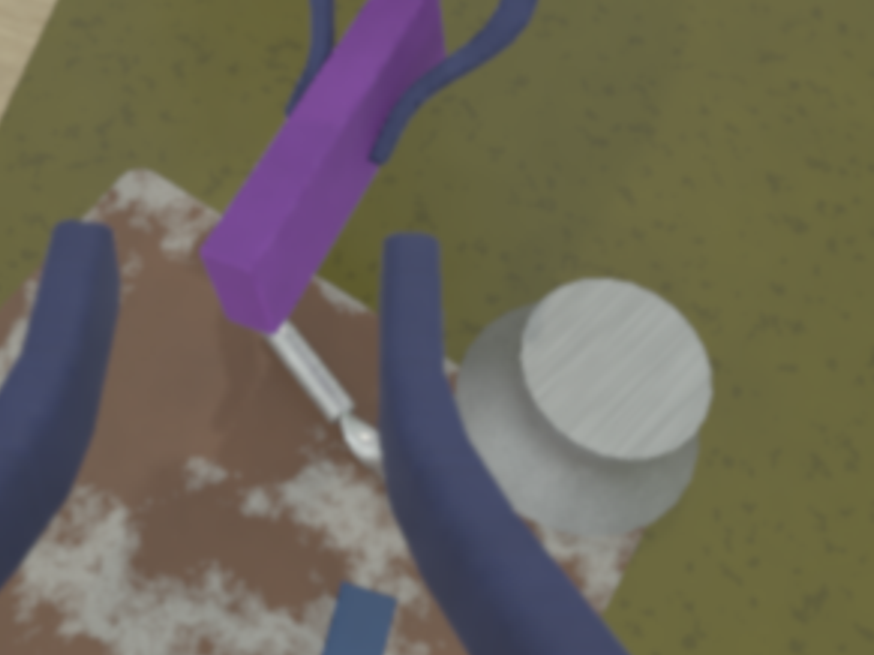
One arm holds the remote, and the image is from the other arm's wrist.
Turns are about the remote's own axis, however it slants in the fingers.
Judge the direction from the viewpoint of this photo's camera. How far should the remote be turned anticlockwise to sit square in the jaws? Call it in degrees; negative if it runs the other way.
-18.1
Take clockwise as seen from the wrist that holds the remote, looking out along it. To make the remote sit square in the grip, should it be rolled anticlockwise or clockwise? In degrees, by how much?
anticlockwise, 18.1°
